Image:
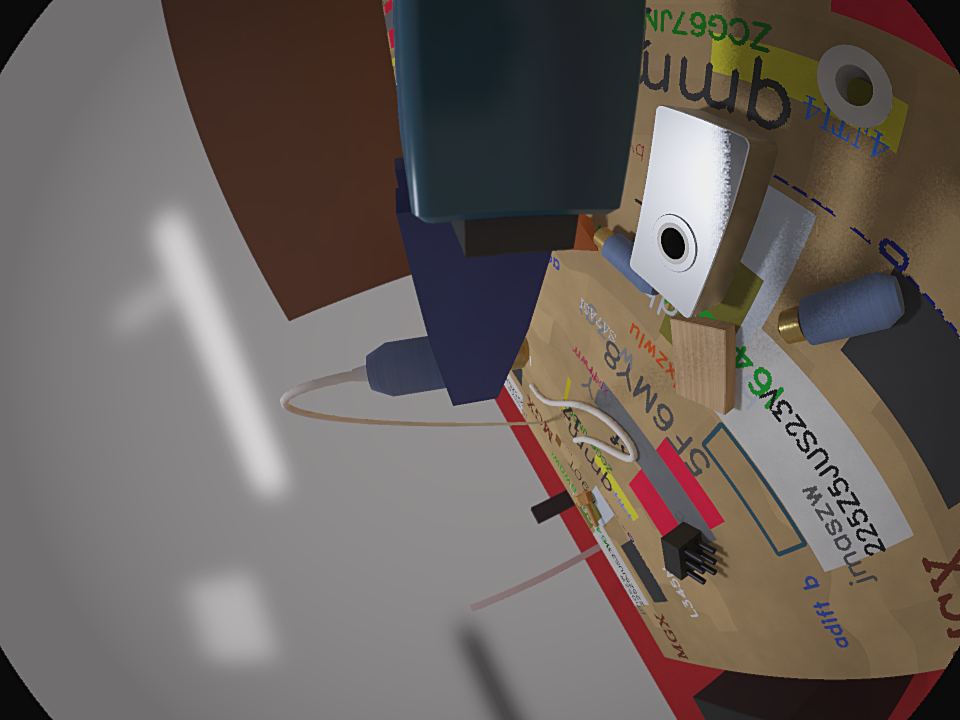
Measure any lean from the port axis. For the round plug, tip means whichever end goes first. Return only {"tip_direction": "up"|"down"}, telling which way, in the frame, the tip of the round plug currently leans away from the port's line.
{"tip_direction": "down"}
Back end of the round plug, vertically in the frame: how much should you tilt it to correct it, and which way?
12°, down
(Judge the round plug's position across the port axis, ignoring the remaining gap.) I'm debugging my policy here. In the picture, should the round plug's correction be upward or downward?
Upward
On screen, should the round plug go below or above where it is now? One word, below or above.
above
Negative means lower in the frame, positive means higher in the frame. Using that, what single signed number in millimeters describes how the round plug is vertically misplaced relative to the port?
-19.6 mm
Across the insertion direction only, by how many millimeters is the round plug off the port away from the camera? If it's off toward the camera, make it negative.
+10.6 mm
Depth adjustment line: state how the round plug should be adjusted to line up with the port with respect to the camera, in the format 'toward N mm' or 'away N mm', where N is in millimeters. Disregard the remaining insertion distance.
toward 10.6 mm
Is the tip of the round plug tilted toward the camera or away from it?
toward
